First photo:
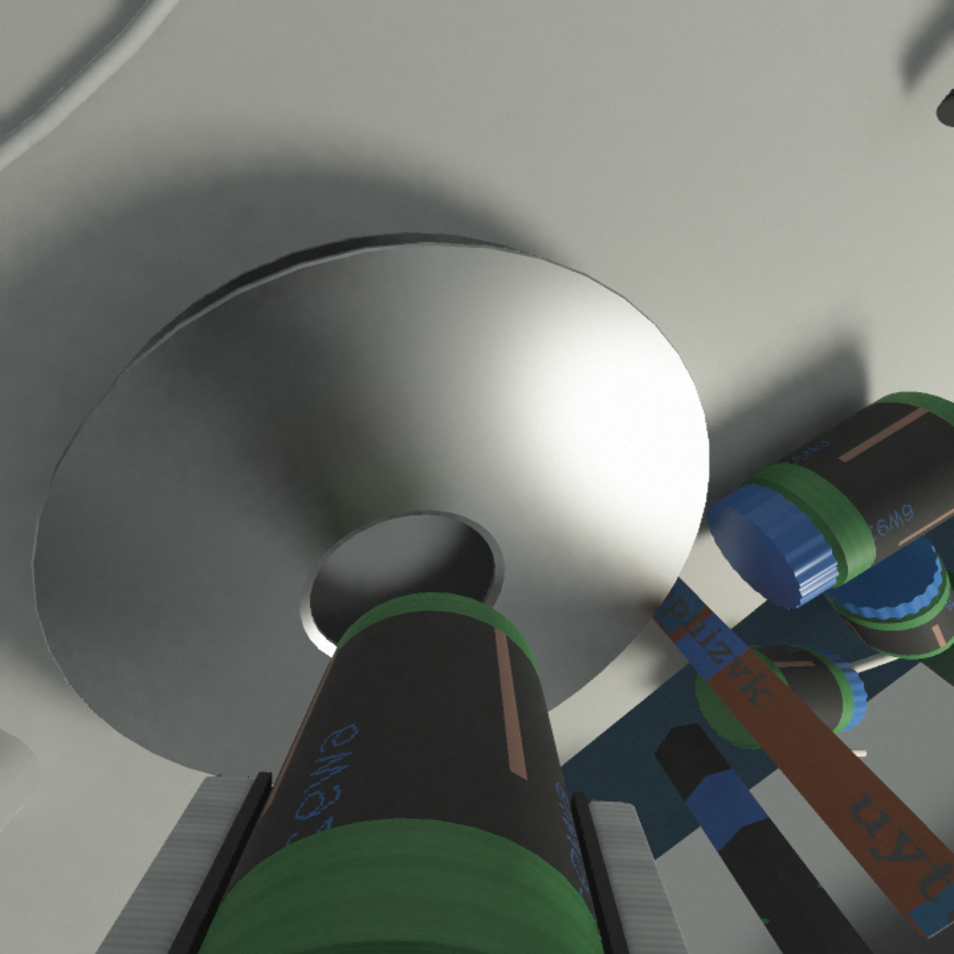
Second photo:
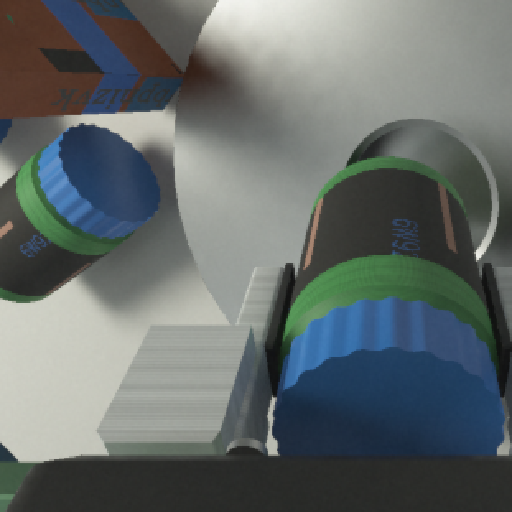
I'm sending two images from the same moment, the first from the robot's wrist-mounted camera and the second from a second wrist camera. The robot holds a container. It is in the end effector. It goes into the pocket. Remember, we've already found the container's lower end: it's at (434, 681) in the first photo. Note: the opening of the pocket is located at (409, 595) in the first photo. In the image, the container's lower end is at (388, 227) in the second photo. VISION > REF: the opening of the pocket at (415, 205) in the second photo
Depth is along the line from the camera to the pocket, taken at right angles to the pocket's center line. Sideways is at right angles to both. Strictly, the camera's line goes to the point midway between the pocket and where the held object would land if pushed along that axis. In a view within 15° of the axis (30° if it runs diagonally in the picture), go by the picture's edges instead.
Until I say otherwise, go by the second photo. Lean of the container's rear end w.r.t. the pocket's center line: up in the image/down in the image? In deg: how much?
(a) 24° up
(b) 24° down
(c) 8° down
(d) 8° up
b

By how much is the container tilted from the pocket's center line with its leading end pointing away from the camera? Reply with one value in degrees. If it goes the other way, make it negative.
+8
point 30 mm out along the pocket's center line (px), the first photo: (445, 712)
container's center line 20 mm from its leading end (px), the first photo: (426, 769)
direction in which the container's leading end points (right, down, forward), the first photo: [-0.02, -0.24, 0.97]
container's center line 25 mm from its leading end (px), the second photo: (388, 284)
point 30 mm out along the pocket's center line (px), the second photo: (378, 227)
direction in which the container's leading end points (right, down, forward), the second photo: [0.00, -0.60, 0.80]
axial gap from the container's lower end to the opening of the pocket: 24.3 mm
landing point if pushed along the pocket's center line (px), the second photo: (417, 210)
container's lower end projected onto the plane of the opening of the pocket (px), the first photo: (407, 591)

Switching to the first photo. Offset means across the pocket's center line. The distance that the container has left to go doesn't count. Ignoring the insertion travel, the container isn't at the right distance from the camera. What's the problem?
It's too close to the camera.

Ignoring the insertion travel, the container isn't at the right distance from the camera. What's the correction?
Move it farther from the camera.
